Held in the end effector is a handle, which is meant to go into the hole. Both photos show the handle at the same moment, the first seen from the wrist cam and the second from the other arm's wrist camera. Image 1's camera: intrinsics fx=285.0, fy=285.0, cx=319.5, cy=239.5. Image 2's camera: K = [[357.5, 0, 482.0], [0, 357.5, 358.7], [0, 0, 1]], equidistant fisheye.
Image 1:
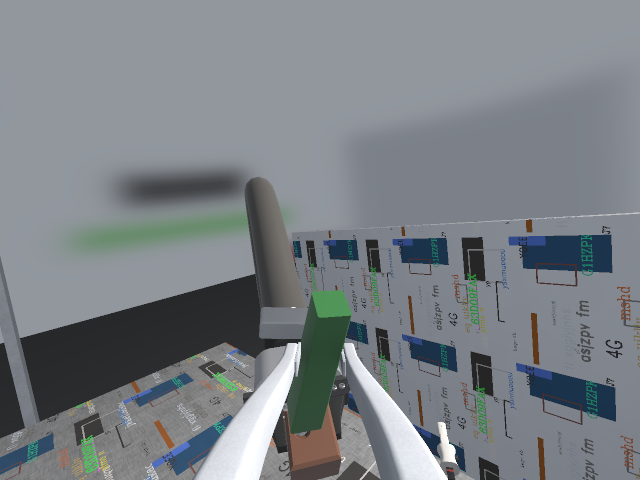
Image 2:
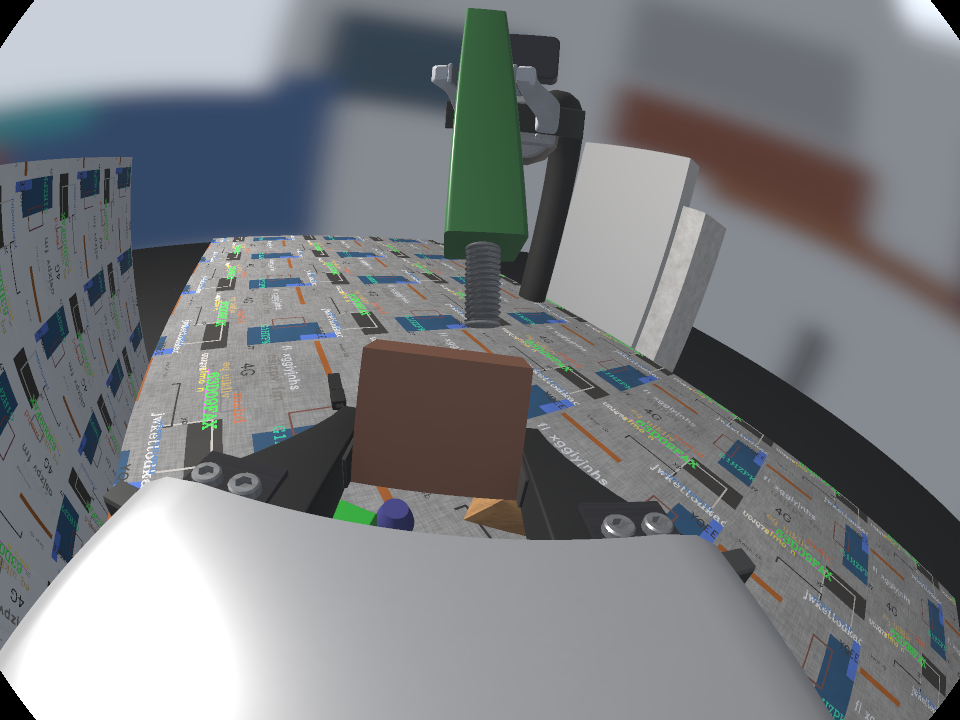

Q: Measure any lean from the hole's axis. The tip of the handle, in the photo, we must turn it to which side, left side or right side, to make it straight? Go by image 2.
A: left
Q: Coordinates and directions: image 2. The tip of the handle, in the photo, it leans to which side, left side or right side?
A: right
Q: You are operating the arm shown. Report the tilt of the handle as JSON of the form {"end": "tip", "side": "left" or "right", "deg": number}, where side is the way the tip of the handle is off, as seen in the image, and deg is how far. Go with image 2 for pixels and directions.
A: {"end": "tip", "side": "right", "deg": 6}
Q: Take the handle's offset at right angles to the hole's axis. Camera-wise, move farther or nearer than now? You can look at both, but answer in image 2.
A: Nearer
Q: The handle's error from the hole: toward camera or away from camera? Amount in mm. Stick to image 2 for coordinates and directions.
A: Away from camera, 3 mm.
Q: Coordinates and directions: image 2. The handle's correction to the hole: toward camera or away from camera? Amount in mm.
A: Toward camera, 3 mm.
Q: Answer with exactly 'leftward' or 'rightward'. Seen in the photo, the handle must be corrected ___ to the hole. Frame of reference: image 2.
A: leftward
